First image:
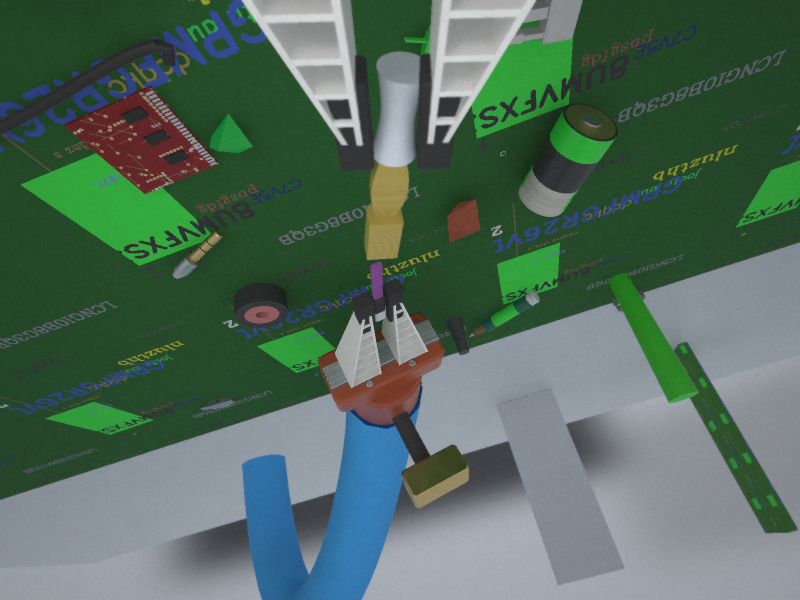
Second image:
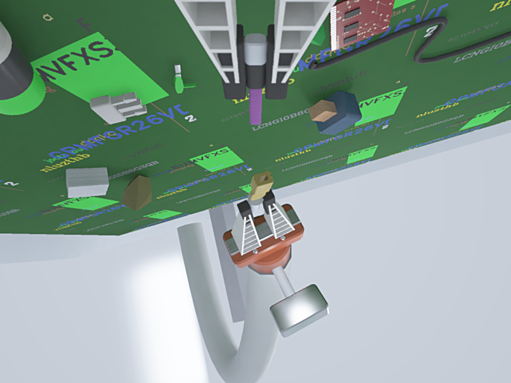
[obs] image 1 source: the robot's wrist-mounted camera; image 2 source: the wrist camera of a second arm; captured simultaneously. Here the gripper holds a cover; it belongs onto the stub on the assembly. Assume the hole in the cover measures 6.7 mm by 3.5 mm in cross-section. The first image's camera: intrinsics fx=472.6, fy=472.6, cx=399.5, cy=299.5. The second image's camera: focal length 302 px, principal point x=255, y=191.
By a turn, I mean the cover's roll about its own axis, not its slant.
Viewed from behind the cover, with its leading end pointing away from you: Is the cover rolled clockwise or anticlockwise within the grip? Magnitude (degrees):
anticlockwise, 8 deg
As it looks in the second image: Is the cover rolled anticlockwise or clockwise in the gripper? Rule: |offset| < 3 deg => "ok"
clockwise
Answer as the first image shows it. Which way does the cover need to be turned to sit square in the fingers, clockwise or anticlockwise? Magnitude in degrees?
clockwise, 8 deg
